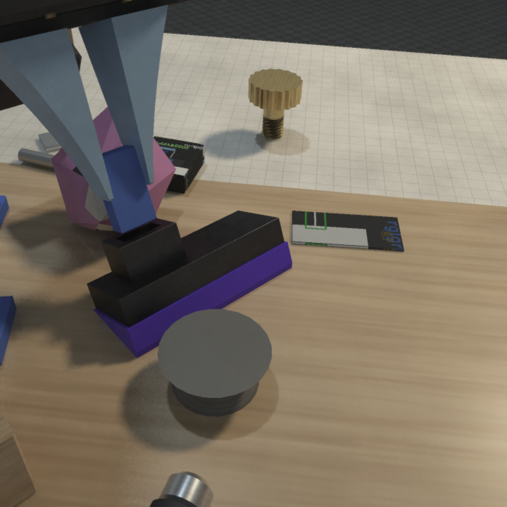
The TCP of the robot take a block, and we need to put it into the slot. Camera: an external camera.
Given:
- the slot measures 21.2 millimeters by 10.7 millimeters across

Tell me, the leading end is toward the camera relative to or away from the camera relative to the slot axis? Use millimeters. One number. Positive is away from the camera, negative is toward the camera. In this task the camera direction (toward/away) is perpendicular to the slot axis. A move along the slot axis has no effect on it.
-0.1

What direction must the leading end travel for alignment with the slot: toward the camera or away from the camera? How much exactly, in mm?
0.1 mm away

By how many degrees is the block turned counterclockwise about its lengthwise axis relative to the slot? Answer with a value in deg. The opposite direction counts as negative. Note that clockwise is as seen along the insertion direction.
0

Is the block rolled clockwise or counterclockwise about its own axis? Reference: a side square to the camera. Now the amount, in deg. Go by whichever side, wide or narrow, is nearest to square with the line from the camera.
23 deg counterclockwise
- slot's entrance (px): (138, 231)
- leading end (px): (135, 225)
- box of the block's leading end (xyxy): [115, 217, 155, 233]
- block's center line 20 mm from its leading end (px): (123, 187)
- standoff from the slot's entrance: 3.7 mm
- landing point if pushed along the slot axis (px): (138, 232)
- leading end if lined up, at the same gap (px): (136, 225)
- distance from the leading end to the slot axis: 0.2 mm
